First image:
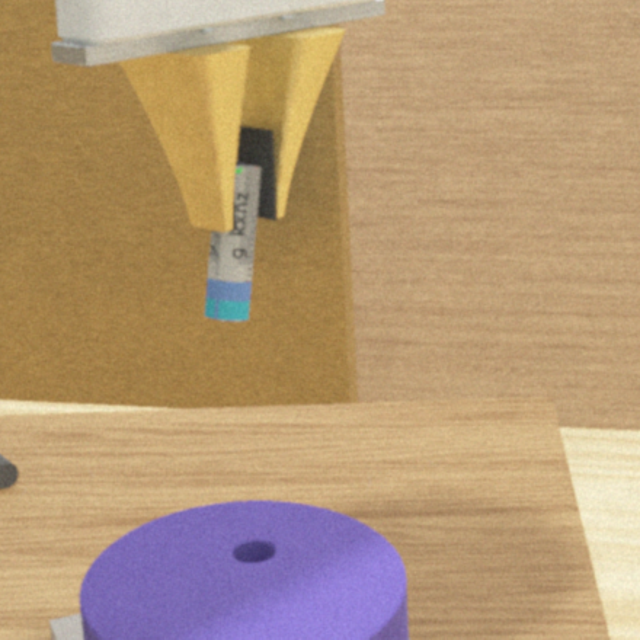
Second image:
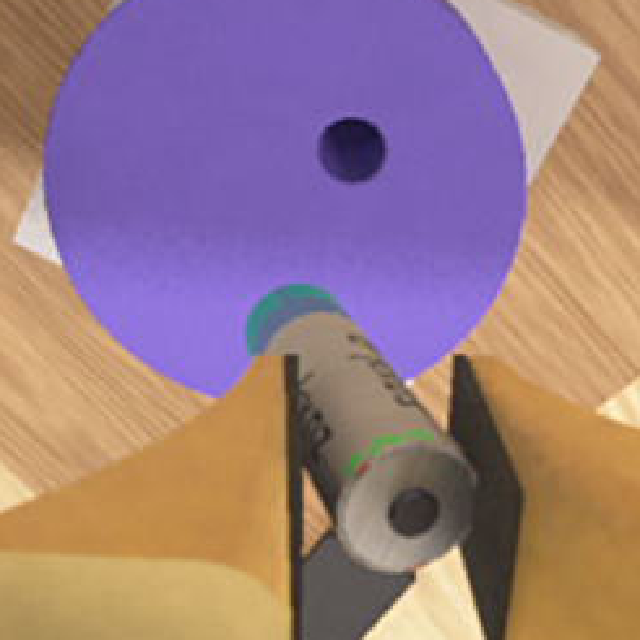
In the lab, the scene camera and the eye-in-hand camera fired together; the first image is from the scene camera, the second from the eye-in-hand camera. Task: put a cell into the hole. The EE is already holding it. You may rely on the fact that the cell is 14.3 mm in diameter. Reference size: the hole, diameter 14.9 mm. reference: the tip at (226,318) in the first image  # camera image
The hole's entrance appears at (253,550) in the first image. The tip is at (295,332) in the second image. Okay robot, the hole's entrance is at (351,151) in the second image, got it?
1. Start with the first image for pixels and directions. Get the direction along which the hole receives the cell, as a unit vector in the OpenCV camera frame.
[0.07, 0.94, 0.33]
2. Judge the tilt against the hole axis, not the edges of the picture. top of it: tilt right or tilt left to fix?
left
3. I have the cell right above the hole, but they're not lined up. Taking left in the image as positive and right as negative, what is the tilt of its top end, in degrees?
-9°
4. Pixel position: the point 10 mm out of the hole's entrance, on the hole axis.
(251,524)
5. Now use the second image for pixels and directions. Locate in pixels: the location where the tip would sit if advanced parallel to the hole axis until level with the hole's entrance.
(328,152)
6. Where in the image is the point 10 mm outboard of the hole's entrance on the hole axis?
(349,164)
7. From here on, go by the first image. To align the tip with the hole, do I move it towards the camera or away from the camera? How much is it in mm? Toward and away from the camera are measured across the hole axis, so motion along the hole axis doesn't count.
away, 3.7 mm
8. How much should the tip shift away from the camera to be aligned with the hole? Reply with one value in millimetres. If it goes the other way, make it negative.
3.7
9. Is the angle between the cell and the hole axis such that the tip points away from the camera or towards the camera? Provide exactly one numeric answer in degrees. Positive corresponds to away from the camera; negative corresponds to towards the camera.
-16
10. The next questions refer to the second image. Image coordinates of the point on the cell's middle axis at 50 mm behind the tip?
(411,510)
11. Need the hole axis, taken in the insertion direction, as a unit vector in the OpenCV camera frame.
[0.08, -0.29, 0.95]
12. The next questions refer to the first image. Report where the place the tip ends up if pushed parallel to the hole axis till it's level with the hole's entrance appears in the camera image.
(244,556)
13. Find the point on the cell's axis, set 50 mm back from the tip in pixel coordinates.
(238,164)
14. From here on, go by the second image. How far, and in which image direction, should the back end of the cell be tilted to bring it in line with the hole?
16° to the left
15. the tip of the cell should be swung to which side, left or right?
right
